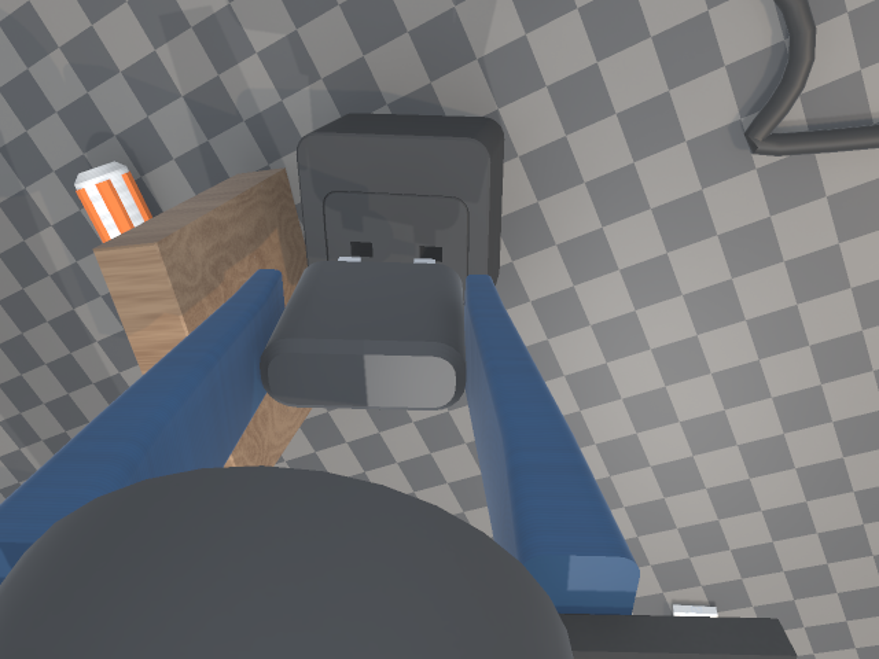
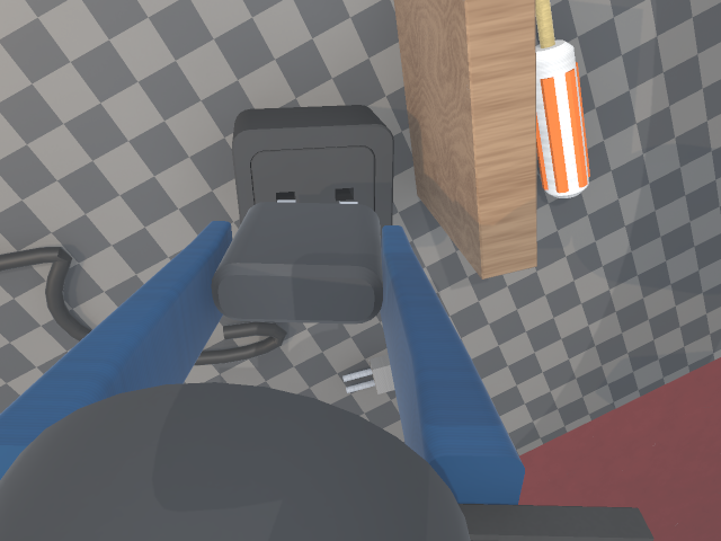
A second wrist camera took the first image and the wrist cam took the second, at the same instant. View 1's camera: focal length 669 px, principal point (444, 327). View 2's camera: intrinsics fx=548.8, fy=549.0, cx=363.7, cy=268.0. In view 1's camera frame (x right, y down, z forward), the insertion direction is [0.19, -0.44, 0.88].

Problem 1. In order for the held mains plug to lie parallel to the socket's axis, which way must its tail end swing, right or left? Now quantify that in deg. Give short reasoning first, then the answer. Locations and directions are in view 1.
Tip at (387, 263)
50 mm back along its center line: (370, 344)
If it were straight, that would be at (330, 341)
The difference has a component of 38.6 px right
At about 4.18 px/mm, that's 38.6 / 4.18 = 9.2 mm
Its tail end leans asin(9.2 / 50) = 11° that way, so its tip points left
So: 11° left

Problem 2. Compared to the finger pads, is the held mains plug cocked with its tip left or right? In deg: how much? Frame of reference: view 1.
0°

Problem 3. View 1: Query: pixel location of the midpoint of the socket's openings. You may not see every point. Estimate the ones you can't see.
(395, 251)

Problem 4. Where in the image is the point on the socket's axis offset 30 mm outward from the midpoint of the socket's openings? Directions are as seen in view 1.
(367, 289)

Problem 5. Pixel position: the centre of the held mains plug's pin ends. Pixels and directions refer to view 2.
(317, 205)

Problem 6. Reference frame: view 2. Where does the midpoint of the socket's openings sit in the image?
(315, 196)

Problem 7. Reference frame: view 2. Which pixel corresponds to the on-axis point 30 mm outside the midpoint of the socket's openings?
(324, 227)

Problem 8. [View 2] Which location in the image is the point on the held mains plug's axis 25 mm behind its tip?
(311, 233)

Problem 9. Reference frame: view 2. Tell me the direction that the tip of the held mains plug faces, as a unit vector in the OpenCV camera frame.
[0.01, -0.46, 0.89]

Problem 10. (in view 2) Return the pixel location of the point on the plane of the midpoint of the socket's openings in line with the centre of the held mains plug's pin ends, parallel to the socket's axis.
(315, 195)

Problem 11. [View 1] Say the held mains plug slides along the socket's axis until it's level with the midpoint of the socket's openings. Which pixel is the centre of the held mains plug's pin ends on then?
(396, 252)

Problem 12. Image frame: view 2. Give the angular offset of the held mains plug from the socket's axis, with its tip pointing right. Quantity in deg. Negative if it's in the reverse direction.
10

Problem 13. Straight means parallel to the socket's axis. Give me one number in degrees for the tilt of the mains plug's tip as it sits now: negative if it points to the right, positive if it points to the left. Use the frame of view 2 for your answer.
-10°
